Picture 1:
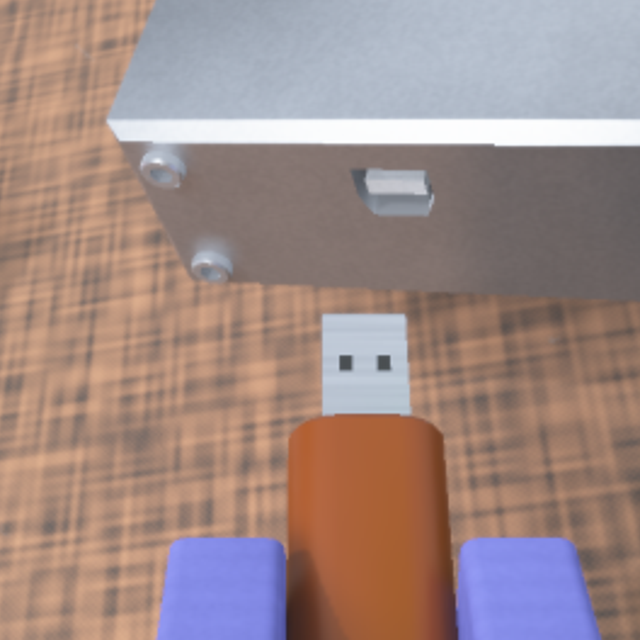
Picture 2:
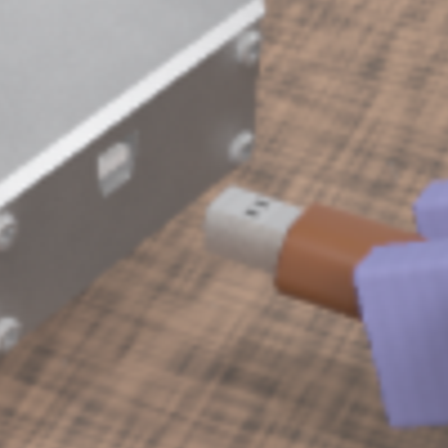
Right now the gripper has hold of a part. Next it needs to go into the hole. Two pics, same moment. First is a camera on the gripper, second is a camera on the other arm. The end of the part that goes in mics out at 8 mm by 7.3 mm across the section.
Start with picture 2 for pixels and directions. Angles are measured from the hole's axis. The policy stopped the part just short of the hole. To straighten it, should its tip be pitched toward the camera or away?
Its tip should be pitched away from the camera.

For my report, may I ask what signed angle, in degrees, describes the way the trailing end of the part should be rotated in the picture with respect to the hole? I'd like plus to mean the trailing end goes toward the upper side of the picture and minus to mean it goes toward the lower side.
-8°
